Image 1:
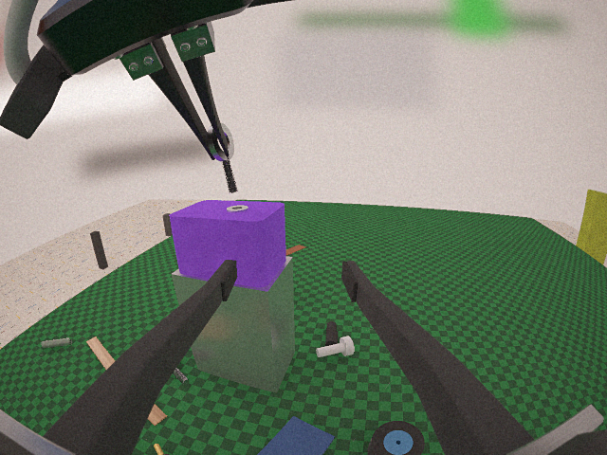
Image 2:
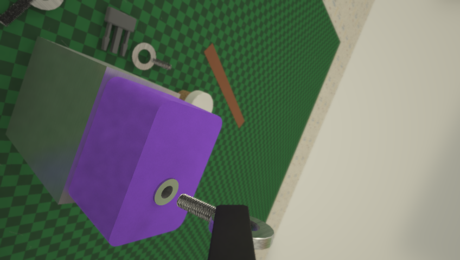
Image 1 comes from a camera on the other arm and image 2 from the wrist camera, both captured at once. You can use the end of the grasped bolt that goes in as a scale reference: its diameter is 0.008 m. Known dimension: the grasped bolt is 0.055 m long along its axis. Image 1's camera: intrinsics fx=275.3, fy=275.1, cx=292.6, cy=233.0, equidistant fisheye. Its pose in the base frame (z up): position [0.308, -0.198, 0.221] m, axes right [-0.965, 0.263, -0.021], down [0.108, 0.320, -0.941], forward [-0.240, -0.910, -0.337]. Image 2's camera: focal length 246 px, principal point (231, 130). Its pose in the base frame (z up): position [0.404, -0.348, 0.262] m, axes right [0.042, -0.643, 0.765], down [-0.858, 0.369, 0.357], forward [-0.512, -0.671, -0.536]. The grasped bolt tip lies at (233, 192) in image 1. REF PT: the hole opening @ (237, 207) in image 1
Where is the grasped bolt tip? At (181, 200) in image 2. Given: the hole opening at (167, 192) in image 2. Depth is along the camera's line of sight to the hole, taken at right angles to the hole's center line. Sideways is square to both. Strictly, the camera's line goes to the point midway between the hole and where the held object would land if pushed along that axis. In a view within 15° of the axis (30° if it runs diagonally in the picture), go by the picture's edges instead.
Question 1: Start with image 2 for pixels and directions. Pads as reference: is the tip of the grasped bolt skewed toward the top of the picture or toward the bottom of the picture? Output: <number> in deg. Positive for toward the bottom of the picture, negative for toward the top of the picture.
0
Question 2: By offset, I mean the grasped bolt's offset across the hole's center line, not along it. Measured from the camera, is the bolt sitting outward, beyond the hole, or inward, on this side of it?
Inward
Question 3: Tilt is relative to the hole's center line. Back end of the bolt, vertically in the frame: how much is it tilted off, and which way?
9°, up
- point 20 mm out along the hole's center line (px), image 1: (235, 182)
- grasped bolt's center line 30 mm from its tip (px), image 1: (224, 154)
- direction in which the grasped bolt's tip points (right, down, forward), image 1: [0.21, 0.93, 0.30]
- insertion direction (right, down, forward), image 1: [0.02, 0.94, 0.34]
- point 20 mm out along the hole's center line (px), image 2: (190, 210)
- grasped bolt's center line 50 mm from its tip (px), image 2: (260, 237)
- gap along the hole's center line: 12.5 mm
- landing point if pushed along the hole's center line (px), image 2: (167, 189)
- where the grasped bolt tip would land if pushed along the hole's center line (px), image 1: (234, 208)
